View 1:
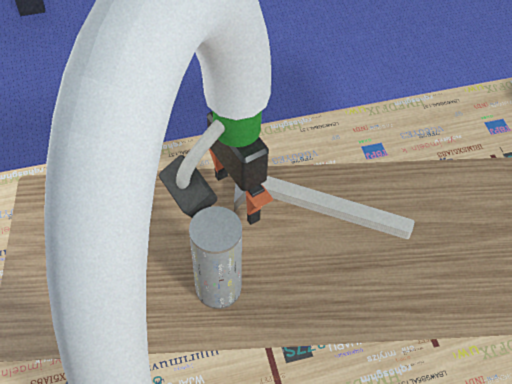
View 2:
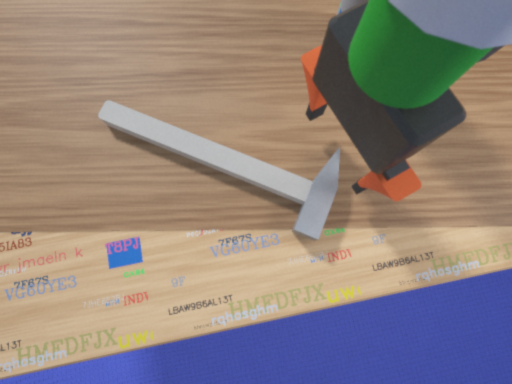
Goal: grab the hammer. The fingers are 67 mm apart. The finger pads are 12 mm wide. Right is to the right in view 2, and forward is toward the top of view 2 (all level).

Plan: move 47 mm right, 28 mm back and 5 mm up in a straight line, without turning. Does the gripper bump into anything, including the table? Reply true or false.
false
